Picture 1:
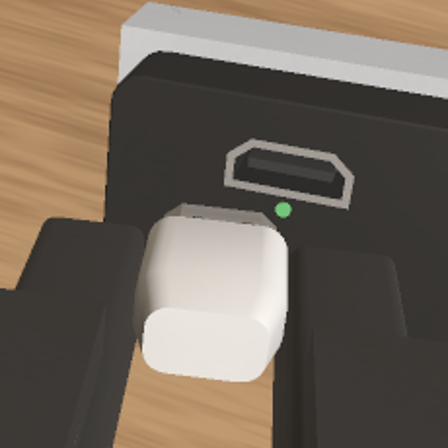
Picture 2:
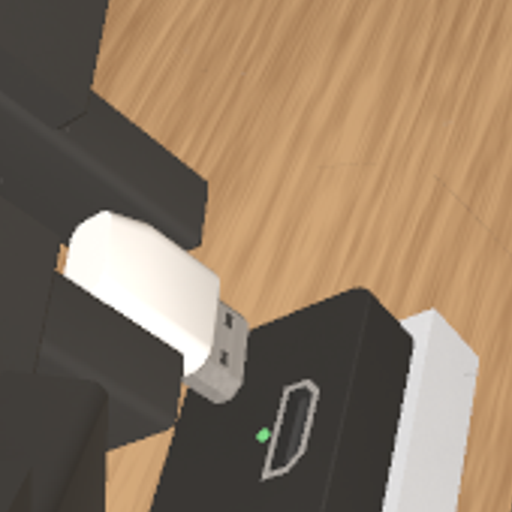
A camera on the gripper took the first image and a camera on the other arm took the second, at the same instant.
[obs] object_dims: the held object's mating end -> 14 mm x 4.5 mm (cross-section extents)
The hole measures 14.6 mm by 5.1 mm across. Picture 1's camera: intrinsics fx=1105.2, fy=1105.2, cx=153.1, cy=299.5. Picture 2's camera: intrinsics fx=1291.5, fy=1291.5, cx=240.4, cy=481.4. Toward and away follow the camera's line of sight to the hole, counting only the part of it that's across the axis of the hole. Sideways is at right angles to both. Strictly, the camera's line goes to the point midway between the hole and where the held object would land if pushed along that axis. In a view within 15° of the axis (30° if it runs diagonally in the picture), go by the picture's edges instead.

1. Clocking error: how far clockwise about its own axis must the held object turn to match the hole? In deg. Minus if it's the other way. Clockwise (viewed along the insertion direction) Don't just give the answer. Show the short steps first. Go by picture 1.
Across its tip, its midline runs from (164, 216) to (276, 230)
Matched to the hole, that would run from (164, 216) to (276, 230)
So it's rolled about 0°
Final answer: 0

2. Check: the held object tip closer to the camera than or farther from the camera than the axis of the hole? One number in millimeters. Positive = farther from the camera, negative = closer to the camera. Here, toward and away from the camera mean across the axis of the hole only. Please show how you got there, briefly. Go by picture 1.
Picture 1: tip at (220, 223), hole at (289, 172)
Picture 2: tip at (234, 357), hole at (292, 426)
Let g be the gap along the axis, d the offset away from picture 1's camera, and s the offset to the right in picture 1
s ≈ -4.8 mm
In picture 1 it looks 9.3 mm out along the axis: 0.41 g + 0.91 d + 0.04 s = 9.3
In picture 2 it looks 12.6 mm out along the axis: 0.83 g + 0.49 d - 0.25 s = 12.6
Solving: g = 10.3 mm, d = 5.8 mm
Final answer: 5.8

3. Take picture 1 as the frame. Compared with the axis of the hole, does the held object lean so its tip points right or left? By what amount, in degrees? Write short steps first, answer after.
Tip at (220, 223)
20 mm back along its center line: (210, 304)
If it were straight, that would be at (177, 299)
The difference has a component of 30.9 px right
At about 9.15 px/mm, that's 30.9 / 9.15 = 3.4 mm
Its tail end leans asin(3.4 / 20) = 10° that way, so its tip points left
Final answer: 10° left
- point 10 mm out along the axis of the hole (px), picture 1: (274, 203)
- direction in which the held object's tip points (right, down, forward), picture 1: [0.11, -0.50, 0.86]
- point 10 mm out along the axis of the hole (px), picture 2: (247, 385)
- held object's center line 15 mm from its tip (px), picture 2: (160, 307)
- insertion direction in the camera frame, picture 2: [0.64, 0.54, 0.55]
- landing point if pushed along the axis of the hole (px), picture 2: (279, 399)
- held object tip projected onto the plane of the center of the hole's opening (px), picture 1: (237, 191)

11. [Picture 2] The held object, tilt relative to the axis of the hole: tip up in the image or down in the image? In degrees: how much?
7° up

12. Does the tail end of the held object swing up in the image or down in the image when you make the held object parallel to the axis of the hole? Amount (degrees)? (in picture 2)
7° up
